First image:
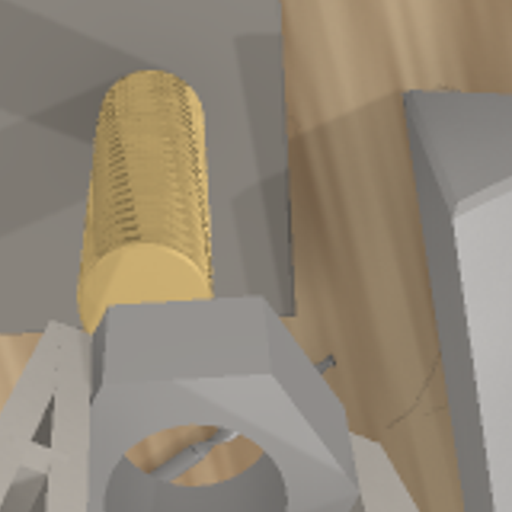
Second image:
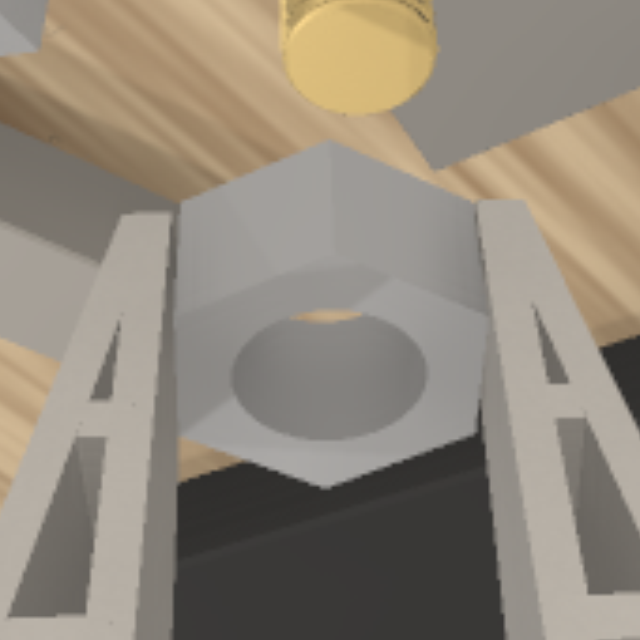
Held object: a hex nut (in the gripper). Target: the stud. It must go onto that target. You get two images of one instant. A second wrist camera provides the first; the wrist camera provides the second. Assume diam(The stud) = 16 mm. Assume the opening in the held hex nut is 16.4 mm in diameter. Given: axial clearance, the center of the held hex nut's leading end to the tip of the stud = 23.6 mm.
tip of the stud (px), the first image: [145, 305]
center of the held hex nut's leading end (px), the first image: [193, 414]
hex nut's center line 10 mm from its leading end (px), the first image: [195, 478]
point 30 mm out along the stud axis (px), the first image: [139, 469]
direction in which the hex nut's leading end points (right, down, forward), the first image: [-0.01, -0.28, 0.96]
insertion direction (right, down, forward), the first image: [-0.01, -0.27, 0.96]
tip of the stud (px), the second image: [359, 60]
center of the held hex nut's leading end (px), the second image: [325, 259]
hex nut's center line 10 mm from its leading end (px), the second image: [328, 344]
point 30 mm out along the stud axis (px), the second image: [374, 283]
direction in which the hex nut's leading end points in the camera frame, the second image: [-0.03, -0.59, 0.81]
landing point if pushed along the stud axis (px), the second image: [319, 88]
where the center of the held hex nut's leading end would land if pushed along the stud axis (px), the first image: [190, 293]
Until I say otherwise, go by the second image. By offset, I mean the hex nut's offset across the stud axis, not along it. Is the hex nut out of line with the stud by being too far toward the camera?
No
